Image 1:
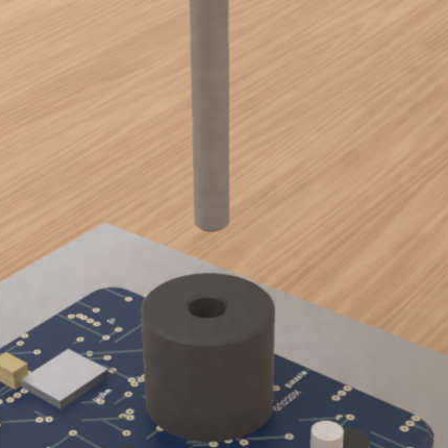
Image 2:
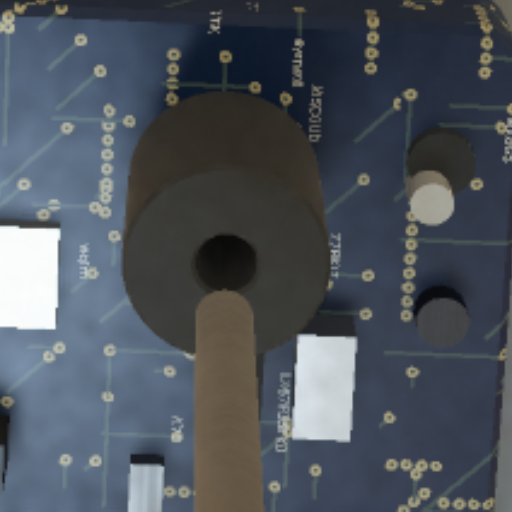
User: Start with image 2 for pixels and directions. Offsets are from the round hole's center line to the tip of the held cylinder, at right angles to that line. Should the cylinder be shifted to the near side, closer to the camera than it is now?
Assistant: No

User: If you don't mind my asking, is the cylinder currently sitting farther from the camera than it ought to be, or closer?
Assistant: closer
